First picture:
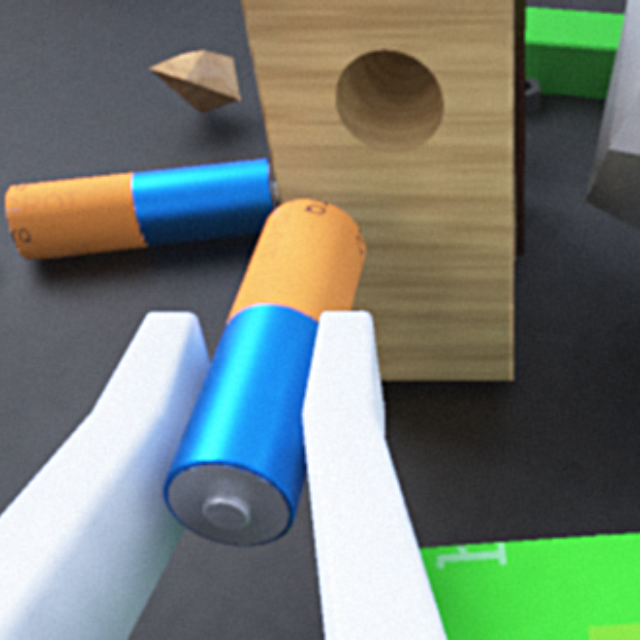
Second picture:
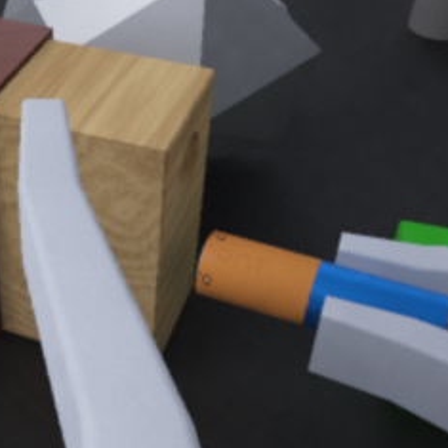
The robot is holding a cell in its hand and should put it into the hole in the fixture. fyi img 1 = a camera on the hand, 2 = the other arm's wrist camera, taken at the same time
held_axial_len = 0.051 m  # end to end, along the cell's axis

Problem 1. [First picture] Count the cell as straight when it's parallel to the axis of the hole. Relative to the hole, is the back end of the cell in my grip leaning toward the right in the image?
No
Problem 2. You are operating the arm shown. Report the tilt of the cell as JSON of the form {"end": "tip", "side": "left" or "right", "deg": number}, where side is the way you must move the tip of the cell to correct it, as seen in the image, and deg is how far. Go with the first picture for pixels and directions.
{"end": "tip", "side": "left", "deg": 3}
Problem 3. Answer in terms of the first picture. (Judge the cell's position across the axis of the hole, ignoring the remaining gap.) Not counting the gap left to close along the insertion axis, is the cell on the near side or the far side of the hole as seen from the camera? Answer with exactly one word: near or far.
far
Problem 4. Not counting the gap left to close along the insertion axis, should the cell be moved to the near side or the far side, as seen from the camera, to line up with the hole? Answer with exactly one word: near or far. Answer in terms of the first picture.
near
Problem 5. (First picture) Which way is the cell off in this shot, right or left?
It's off to the left.
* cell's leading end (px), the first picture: (315, 241)
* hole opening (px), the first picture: (389, 103)
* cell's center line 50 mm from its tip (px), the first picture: (228, 507)
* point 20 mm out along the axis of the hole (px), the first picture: (374, 181)
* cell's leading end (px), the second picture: (205, 261)
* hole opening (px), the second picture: (188, 164)
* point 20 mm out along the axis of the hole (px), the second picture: (279, 184)
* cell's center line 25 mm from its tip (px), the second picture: (319, 294)
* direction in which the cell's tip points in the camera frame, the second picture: [-0.90, -0.26, 0.35]
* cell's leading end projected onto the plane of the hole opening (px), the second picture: (168, 252)
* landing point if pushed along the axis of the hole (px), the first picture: (323, 209)
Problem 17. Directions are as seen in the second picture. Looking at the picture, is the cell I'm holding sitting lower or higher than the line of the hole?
lower
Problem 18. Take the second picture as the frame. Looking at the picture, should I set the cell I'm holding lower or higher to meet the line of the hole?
higher
